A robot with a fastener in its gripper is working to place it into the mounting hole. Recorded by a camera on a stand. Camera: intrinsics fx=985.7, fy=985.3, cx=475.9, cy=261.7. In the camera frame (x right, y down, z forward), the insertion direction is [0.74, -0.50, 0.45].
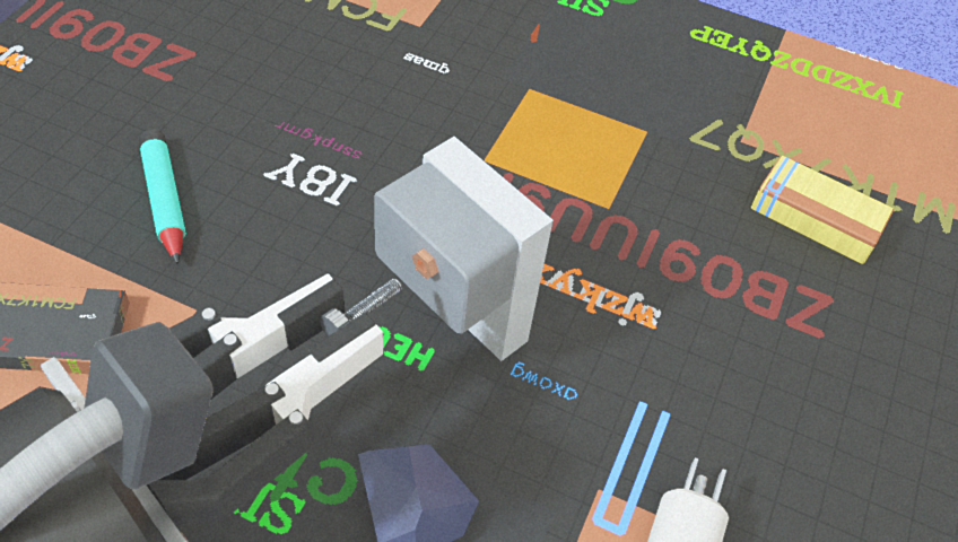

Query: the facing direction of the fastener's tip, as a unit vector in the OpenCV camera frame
[0.69, -0.51, 0.51]

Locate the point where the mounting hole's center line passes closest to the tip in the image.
[396, 283]

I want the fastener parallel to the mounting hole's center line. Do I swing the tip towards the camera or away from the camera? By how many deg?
Towards, 4°

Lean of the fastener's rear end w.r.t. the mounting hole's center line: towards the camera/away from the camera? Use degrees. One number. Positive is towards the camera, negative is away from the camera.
4

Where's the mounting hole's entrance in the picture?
[421, 266]

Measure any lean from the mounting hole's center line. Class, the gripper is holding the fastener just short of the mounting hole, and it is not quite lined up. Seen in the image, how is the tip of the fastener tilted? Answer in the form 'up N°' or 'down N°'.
up 2°

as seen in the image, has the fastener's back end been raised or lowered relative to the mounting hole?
it's been lowered.

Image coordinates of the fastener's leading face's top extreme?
[392, 278]

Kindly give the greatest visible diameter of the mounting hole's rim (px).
15 px

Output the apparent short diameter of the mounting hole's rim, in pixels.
6 px

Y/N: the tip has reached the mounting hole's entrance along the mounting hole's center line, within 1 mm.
No

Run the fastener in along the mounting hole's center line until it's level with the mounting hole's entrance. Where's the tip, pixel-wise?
[422, 267]

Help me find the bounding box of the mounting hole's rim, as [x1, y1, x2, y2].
[416, 259, 426, 272]

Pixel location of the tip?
[397, 284]

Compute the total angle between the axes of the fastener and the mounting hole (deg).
4°
